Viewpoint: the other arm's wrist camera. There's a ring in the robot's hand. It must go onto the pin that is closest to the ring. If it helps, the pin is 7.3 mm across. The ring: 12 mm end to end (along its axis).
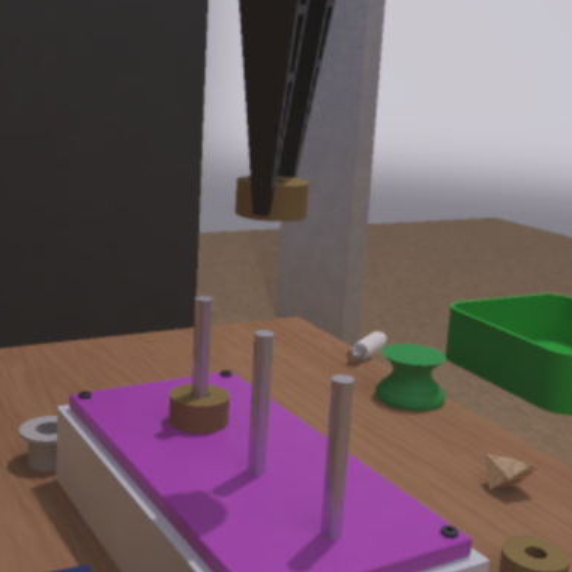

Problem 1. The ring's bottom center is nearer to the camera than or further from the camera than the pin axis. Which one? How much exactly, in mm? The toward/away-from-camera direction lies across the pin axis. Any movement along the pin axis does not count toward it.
nearer, 0.5 mm
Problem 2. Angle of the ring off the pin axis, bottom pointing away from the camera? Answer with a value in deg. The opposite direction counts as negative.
0
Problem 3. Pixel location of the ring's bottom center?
(270, 215)
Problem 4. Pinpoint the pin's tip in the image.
(264, 333)
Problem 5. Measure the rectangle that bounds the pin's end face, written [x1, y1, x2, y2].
[254, 330, 274, 336]
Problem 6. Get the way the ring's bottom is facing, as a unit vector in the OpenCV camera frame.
[-0.05, 0.98, 0.20]
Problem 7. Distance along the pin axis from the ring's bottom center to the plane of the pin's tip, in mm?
44.7 mm
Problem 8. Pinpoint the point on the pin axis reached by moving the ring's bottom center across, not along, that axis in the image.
(271, 214)
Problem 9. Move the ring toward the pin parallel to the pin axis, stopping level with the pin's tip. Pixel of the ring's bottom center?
(264, 333)
